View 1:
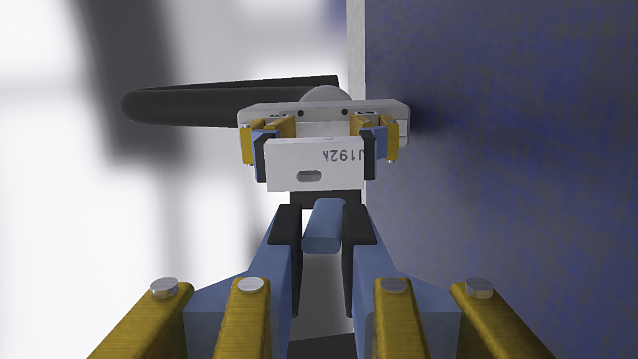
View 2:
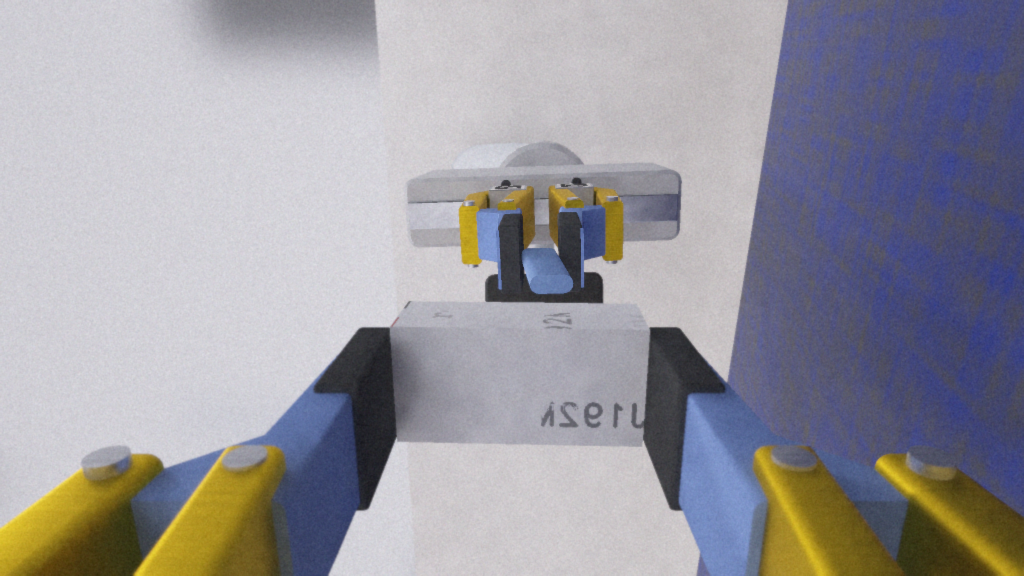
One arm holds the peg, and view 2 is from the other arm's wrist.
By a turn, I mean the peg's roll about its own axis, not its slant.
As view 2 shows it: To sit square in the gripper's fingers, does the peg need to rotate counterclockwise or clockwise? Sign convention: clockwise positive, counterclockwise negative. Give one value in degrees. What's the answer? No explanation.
-2
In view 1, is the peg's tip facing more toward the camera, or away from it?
away
